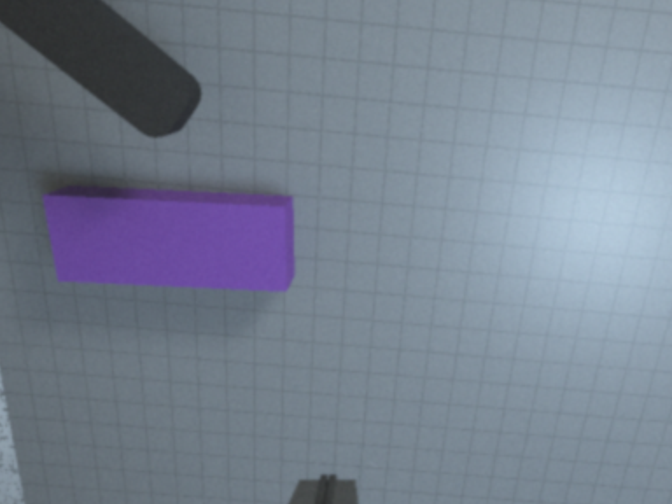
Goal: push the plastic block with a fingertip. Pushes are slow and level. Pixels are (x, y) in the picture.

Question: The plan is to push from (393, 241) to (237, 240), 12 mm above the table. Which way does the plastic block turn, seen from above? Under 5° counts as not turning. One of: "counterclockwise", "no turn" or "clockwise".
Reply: no turn
